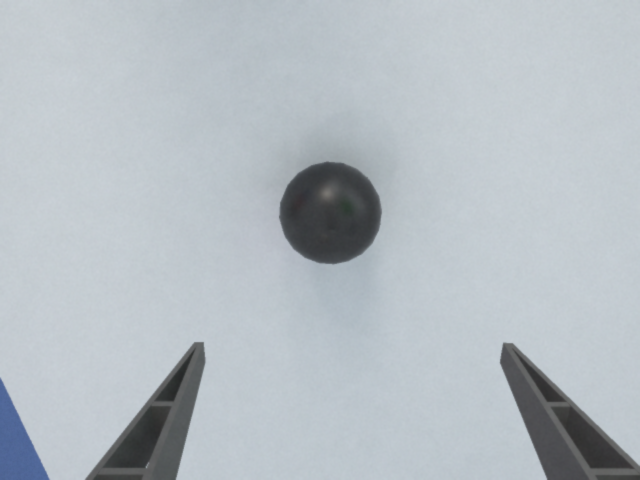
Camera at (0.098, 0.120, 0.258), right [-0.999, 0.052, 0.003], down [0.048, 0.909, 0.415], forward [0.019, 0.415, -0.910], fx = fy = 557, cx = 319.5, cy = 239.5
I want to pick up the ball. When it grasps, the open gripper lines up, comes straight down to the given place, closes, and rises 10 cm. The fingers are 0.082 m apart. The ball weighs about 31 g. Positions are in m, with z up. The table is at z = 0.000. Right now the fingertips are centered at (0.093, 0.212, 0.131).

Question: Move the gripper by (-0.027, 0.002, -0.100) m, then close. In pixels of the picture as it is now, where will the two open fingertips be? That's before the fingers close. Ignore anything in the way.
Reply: (308, 217) and (493, 218)

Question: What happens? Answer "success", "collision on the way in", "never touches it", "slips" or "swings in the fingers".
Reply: collision on the way in

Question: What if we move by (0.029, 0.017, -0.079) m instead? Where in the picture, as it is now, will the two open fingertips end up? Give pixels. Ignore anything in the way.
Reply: (177, 275) and (373, 275)

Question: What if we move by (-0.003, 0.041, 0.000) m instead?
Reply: (232, 460) and (499, 461)

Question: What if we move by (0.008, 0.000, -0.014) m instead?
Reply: (187, 324) and (460, 325)

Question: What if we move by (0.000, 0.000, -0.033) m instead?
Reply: (223, 292) and (471, 293)

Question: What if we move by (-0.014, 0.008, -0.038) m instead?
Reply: (267, 302) and (505, 303)

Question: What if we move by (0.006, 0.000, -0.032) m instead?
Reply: (205, 294) and (454, 295)

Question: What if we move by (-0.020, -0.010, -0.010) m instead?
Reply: (275, 299) and (563, 299)
